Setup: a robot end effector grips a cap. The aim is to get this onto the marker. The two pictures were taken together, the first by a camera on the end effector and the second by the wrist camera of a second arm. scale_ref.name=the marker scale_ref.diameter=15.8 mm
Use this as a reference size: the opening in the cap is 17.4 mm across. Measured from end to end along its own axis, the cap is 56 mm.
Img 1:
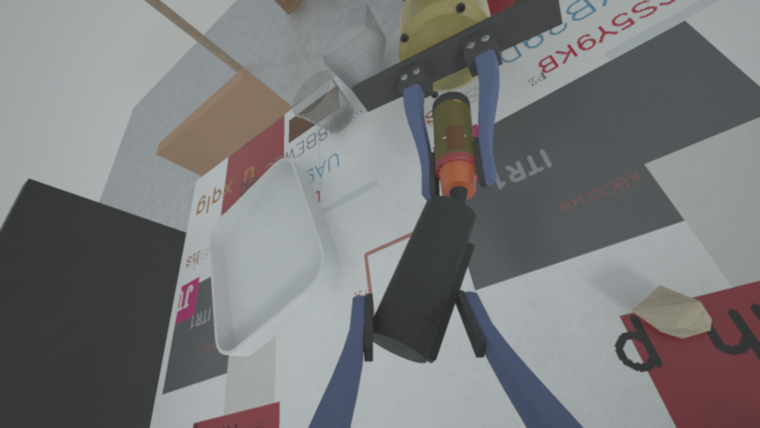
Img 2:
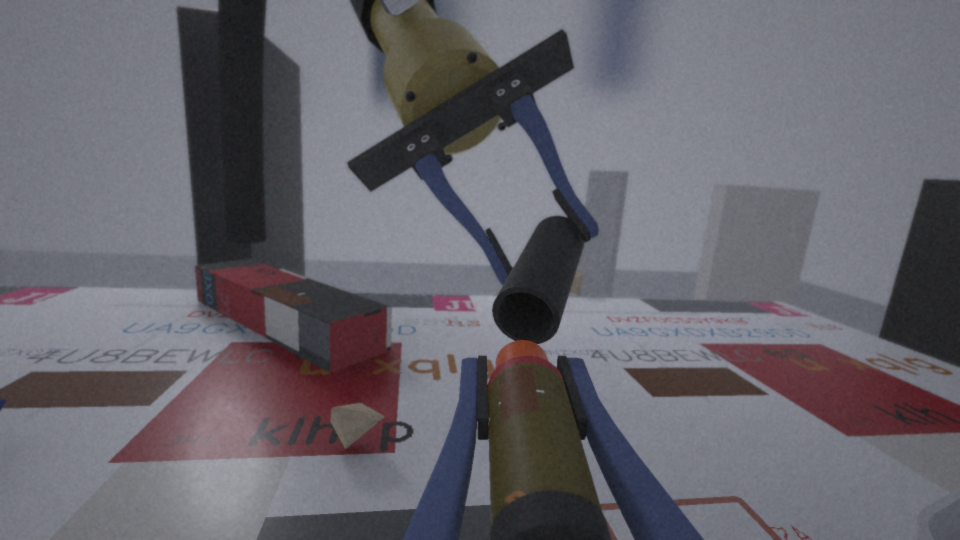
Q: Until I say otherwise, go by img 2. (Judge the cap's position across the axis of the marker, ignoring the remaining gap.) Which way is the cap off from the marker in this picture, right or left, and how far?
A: Right, 3.3 mm
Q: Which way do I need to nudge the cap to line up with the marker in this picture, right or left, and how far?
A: Left, 3.3 mm
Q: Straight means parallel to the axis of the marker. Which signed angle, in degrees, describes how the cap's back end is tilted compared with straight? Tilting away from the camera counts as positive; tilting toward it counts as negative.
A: -5°
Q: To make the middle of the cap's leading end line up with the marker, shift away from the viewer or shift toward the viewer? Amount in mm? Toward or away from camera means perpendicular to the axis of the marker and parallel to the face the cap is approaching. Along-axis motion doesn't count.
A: away, 6.0 mm
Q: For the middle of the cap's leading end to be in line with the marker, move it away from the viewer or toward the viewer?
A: away
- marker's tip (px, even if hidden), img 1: (459, 205)
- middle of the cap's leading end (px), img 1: (450, 212)
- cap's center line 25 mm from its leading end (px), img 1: (428, 265)
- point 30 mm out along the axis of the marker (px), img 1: (465, 271)
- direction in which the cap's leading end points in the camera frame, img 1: [0.41, -0.77, 0.49]
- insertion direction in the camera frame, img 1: [0.06, -0.82, 0.57]
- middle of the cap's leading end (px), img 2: (524, 317)
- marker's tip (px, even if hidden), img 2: (519, 348)
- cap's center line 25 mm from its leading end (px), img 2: (542, 276)
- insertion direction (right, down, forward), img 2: [0.00, 0.36, -0.93]
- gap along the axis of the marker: 7.2 mm
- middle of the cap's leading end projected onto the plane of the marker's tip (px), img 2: (527, 328)
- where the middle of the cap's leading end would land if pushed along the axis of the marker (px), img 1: (449, 198)
